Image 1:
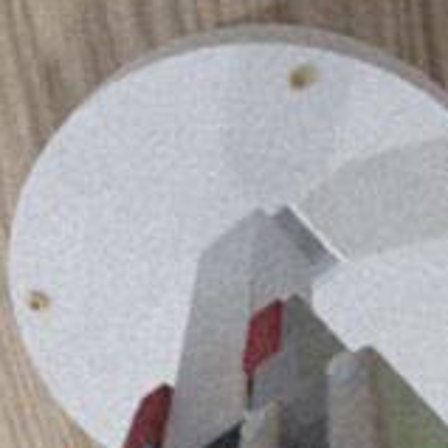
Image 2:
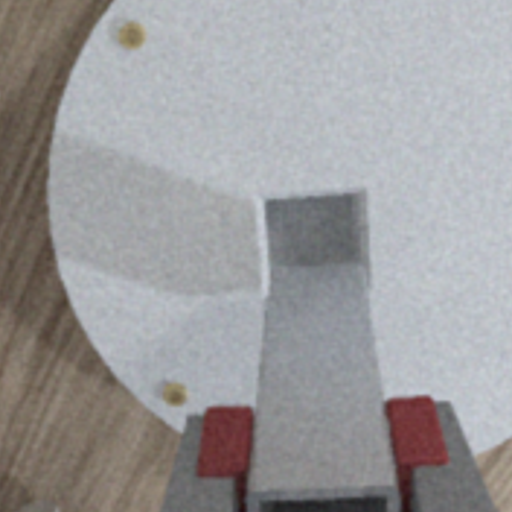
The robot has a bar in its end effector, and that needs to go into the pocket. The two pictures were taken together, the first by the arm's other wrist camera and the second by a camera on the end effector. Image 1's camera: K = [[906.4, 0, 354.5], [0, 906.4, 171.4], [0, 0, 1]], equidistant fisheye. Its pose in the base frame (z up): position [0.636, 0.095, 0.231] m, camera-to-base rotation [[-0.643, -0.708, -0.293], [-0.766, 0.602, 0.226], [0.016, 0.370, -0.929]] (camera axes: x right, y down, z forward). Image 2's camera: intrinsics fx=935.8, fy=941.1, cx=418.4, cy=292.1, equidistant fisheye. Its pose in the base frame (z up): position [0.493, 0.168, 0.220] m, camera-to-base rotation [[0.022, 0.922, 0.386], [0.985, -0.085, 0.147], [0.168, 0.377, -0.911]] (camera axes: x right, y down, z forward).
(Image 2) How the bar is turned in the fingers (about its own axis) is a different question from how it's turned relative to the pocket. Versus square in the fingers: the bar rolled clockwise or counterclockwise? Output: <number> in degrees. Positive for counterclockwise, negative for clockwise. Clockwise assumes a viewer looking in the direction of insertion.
0.0

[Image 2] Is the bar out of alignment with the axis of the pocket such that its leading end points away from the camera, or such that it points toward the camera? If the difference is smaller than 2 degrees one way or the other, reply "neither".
neither

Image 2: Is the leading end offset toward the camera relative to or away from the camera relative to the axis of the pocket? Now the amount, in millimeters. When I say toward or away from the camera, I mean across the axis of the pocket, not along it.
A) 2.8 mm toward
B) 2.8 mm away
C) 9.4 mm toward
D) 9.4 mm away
D

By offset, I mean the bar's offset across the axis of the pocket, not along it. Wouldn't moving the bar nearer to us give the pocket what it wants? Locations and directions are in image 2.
Yes

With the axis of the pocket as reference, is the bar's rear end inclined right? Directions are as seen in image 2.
No
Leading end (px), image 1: x=255, y=259
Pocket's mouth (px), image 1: x=283, y=260
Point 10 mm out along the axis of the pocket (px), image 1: x=280, y=278
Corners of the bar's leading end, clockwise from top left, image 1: x=197, y=254, x=259, y=205, x=313, y=263, x=251, y=310
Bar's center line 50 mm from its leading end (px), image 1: x=247, y=369
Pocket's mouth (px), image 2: x=314, y=244
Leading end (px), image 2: x=318, y=309
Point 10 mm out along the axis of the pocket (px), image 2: x=317, y=259
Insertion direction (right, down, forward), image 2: [-0.17, -0.38, 0.91]
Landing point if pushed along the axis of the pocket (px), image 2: x=314, y=284
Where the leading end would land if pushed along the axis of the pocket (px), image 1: x=260, y=233
